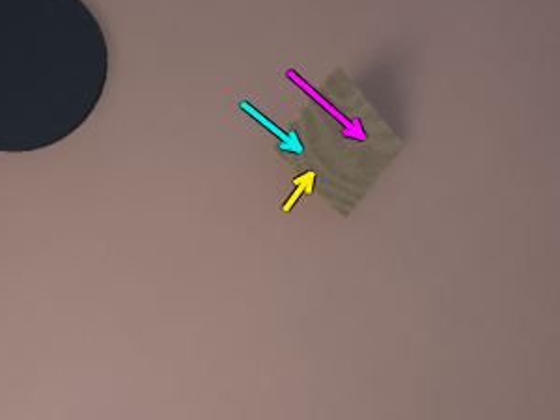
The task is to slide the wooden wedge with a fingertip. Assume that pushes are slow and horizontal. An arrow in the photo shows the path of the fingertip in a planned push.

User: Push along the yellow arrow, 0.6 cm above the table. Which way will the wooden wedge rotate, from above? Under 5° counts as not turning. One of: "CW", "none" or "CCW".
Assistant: none
